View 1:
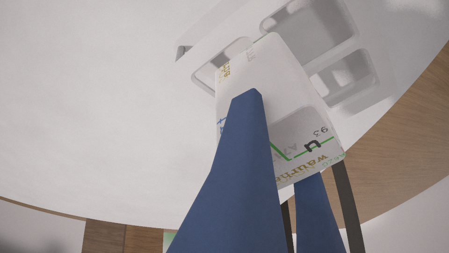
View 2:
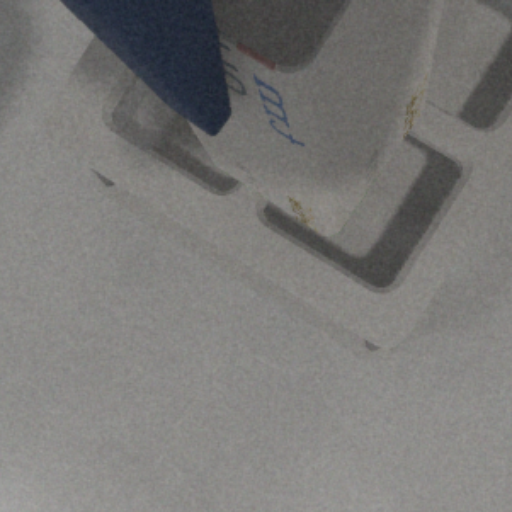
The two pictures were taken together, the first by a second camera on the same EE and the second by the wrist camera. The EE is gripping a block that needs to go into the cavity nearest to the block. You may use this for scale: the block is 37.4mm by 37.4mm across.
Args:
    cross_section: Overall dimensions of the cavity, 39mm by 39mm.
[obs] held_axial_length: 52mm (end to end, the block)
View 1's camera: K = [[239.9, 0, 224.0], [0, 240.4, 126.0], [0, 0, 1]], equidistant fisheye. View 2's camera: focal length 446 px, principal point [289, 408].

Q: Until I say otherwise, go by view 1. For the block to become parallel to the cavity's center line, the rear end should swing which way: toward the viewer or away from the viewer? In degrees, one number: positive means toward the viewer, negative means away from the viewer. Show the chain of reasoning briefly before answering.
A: If it were straight, the block would be seen about 42° from end-on
It's seen about 35° from end-on
Its rear end leans 42 - 35 = 7° toward the viewer, so its leading end points away from the viewer
Answer: -7
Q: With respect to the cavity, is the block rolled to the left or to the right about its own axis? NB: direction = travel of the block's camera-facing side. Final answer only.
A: Right
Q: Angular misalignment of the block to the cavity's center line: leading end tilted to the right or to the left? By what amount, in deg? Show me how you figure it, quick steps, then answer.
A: Leading end at [264, 76]
50 mm back along its center line: [286, 154]
If it were straight, that would be at [281, 164]
The difference has a component of 4.9 px to the right
At about 2.66 px/mm, that's 4.9 / 2.66 = 1.8 mm
Its rear end leans asin(1.8 / 50) = 2° that way, so its leading end points to the left
Answer: Left, 2°
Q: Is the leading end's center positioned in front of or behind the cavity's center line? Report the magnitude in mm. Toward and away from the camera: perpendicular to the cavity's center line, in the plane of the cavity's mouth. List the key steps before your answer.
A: View 1: leading end at [264, 76], cavity at [240, 78]
View 2: leading end at [314, 132], cavity at [363, 186]
Let g be the gap along the axis, d the offset away from view 1's camera, and s the offset to the right in view 1
s ≈ 12.7 mm
In view 1 it looks 0.1 mm out along the axis: 0.67 g + 0.74 d - 0.05 s = 0.1
In view 2 it looks -13.8 mm across the axis (right is positive): 0.77 d - 0.63 s = -13.8
Solving: g = 9.4 mm, d = -7.5 mm
Answer: In front, 7.5 mm
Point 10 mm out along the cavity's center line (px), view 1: [241, 90]
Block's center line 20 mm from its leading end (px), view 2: [301, 68]
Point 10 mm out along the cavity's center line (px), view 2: [368, 163]
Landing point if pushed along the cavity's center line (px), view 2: [314, 156]
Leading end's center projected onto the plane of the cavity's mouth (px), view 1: [261, 64]
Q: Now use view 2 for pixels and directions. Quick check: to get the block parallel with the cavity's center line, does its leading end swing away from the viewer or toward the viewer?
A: Toward
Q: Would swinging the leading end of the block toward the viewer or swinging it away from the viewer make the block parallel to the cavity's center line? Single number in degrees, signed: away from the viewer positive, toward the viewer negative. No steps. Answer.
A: -2
